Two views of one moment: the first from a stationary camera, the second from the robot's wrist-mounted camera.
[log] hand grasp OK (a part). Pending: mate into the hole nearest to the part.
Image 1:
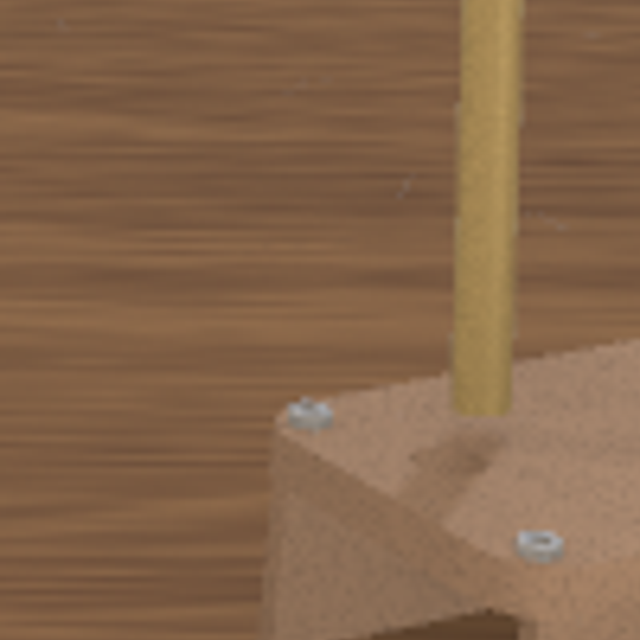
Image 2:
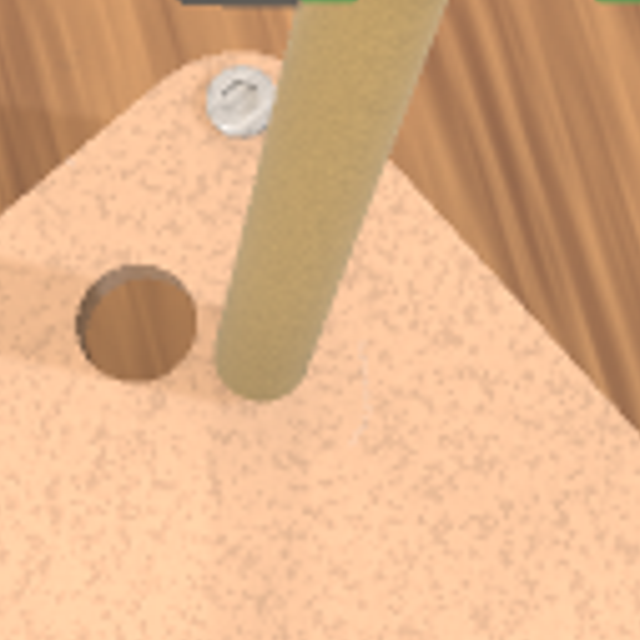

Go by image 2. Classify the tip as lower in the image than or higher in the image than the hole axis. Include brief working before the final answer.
Tip at (261, 354), hole at (136, 323)
Gap along the axis ≈ 3.1 mm
Pushed straight in, it lands at (264, 360)
Its miss has a component of 37.7 px down in the image
Scale that way ≈ 13.21 px/mm
Offset = 37.7 / 13.21 = 2.9 mm
Answer: Lower
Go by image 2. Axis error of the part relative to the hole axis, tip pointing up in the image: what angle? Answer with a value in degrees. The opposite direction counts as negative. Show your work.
Tip at (261, 354)
50 mm back along its center line: (321, 162)
If it were straight, that would be at (204, 224)
The difference has a component of 63.9 px up in the image
At about 16.69 px/mm, that's 63.9 / 16.69 = 3.8 mm
Its back end leans asin(3.8 / 50) = 4° that way, so its tip points down in the image
Answer: -4
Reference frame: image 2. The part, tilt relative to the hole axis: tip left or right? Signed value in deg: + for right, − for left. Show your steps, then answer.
Tip at (261, 354)
50 mm back along its center line: (321, 162)
If it were straight, that would be at (204, 224)
The difference has a component of 114.5 px right
At about 17.13 px/mm, that's 114.5 / 17.13 = 6.7 mm
Its back end leans asin(6.7 / 50) = 8° that way, so its tip points left
Answer: -8
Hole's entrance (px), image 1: (449, 461)
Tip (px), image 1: (481, 410)
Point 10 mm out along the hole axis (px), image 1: (457, 381)
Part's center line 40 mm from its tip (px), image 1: (490, 75)
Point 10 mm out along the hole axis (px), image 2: (122, 300)
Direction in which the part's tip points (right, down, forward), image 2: [-0.13, 0.34, 0.93]
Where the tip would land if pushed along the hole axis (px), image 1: (478, 434)
